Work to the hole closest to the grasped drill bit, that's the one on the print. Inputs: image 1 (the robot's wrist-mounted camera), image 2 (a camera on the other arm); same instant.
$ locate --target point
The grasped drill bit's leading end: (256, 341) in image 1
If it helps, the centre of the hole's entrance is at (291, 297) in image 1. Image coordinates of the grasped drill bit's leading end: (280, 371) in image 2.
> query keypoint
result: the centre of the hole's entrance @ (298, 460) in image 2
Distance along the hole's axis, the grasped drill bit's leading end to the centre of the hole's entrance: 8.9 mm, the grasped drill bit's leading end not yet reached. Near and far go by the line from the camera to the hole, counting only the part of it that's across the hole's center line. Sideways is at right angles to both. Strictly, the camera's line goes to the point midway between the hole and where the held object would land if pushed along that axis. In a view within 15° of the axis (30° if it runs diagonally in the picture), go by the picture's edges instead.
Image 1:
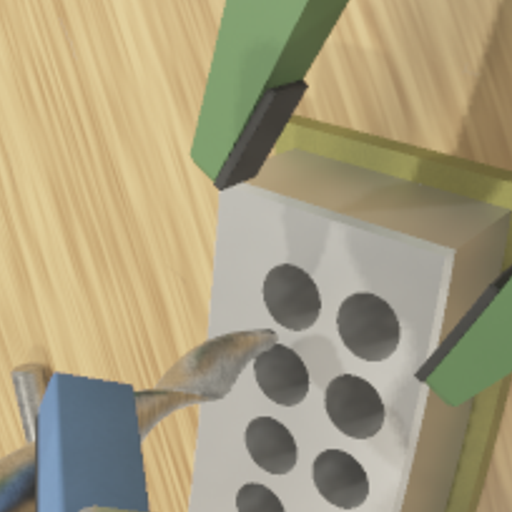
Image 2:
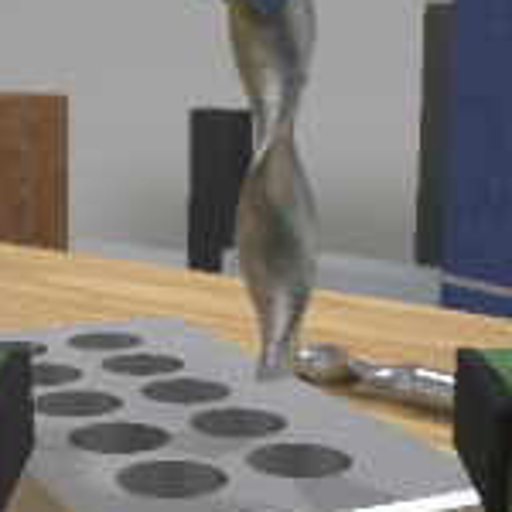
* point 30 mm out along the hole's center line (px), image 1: (176, 359)
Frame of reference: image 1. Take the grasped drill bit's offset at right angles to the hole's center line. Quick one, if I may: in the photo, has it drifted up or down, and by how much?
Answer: Down, 3.6 mm
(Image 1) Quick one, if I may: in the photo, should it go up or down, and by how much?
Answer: Up, 3.6 mm
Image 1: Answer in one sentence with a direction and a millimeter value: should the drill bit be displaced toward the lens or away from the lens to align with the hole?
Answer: It should be displaced 3.6 mm toward the lens.
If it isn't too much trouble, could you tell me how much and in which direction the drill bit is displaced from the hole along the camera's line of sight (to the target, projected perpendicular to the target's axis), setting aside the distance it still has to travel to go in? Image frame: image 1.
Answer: 3.6 mm away from the camera
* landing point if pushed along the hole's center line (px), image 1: (287, 323)
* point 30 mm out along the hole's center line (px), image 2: (307, 190)
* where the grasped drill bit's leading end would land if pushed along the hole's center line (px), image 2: (277, 446)
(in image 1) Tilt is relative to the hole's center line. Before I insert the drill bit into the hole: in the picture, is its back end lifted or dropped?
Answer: Dropped
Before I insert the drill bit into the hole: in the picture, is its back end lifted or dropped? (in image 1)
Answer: Dropped
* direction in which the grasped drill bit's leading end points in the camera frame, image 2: [0.03, 0.96, 0.29]
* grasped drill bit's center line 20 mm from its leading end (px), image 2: (276, 194)
